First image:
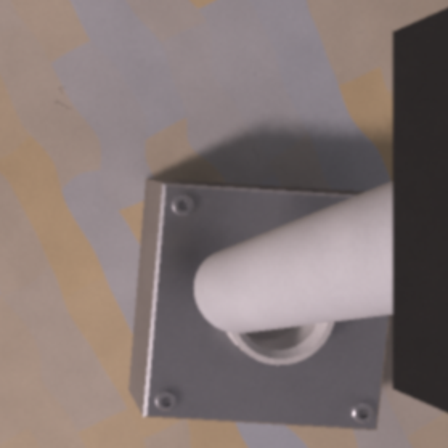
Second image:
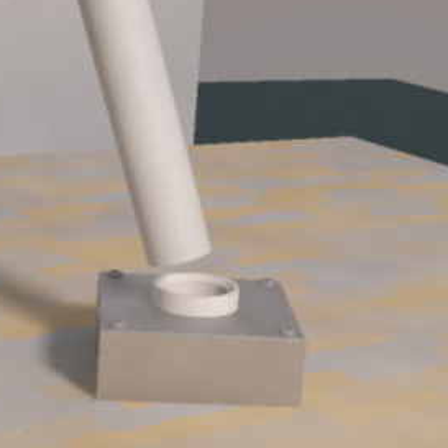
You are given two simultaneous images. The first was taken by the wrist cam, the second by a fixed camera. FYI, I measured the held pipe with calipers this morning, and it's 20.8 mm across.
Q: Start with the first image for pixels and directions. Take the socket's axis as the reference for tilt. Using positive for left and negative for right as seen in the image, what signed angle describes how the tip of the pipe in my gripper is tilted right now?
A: 5°
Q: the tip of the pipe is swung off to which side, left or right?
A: left
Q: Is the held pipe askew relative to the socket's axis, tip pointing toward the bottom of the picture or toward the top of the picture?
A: Down
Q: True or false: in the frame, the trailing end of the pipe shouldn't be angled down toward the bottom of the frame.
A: False
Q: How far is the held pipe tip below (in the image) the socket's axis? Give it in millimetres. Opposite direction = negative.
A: -9
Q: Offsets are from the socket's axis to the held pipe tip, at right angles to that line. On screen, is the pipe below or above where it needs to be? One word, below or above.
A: above
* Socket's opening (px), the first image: [281, 312]
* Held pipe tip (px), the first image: [235, 290]
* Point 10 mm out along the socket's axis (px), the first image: [296, 321]
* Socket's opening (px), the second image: [196, 284]
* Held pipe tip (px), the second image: [179, 256]
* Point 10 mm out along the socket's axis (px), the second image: [198, 255]
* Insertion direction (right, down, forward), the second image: [-0.11, 0.94, 0.32]
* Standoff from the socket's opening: 14 mm
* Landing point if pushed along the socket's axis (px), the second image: [176, 299]
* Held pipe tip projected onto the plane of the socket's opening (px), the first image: [218, 279]
